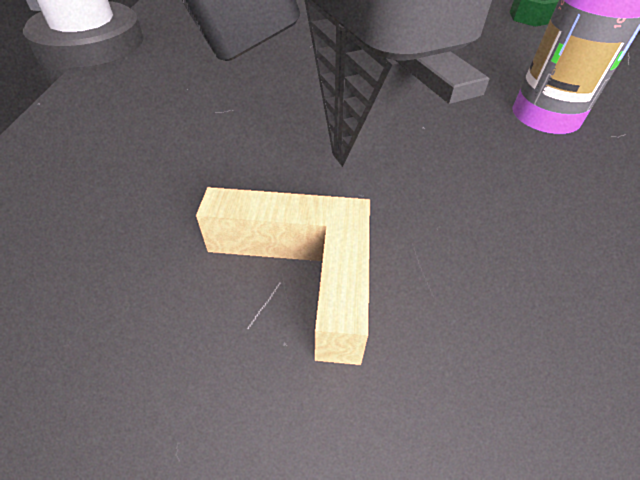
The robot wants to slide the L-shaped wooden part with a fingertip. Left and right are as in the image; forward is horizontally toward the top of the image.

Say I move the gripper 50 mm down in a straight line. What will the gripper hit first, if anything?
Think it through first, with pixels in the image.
Path of the gripper's tip: [347, 157] to [341, 221]
Height above the table: 27 mm to -23 mm
After 28 mm, a finger hits the table at [334, 198].
Answer: The table
